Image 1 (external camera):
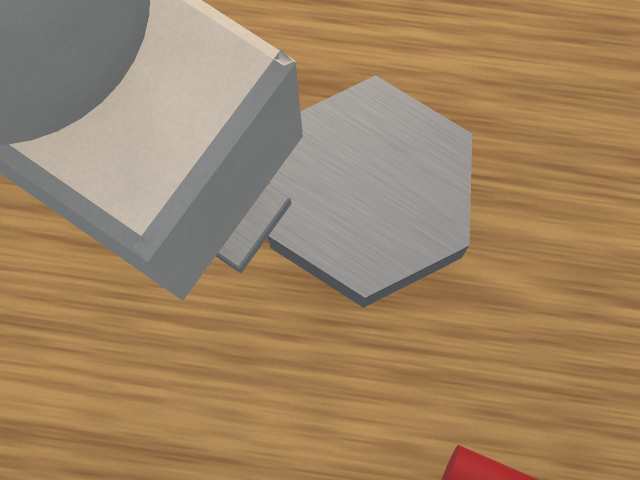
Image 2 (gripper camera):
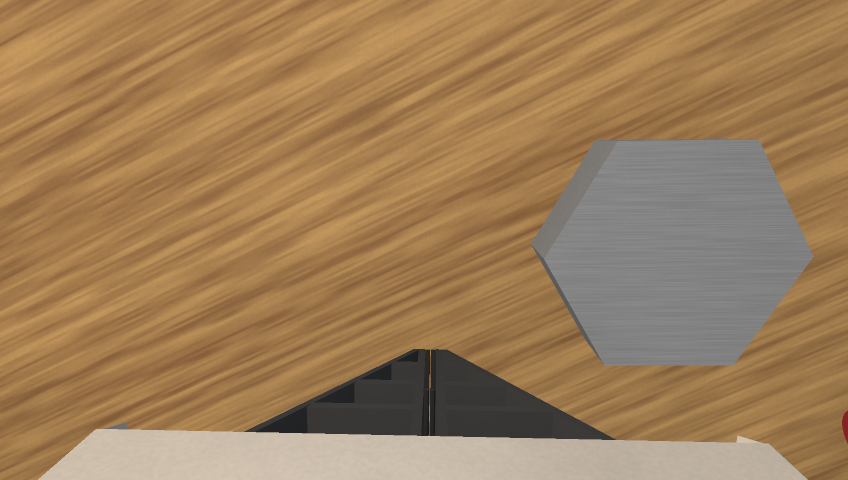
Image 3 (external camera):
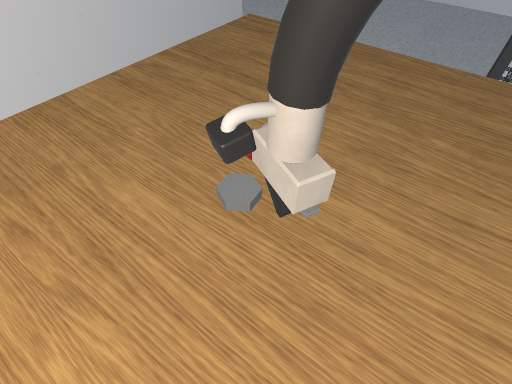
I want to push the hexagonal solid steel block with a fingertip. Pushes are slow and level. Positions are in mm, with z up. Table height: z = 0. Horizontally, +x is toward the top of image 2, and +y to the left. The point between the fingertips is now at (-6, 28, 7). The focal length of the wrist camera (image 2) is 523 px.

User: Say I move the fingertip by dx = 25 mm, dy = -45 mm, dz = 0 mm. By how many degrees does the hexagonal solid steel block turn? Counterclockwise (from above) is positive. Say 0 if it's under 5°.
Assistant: 0
